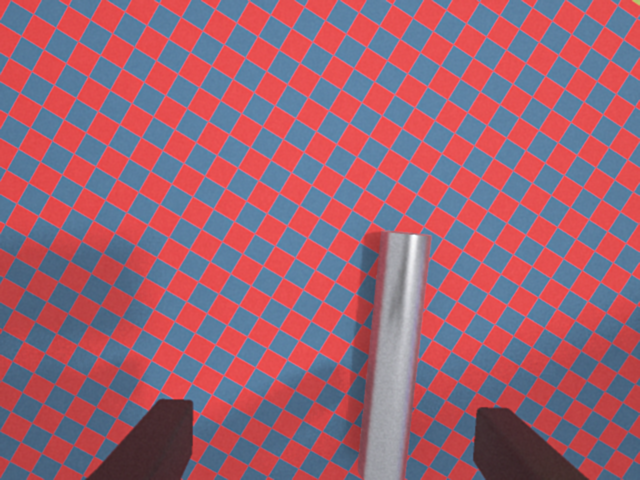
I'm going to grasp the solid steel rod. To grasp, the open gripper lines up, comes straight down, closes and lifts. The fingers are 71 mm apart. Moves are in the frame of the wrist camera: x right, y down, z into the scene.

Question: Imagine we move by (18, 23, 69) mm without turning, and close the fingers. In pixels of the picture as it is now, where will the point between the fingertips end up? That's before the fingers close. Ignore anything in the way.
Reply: (372, 414)

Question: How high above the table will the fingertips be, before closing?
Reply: 7 mm

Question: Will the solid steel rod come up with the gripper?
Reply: Yes
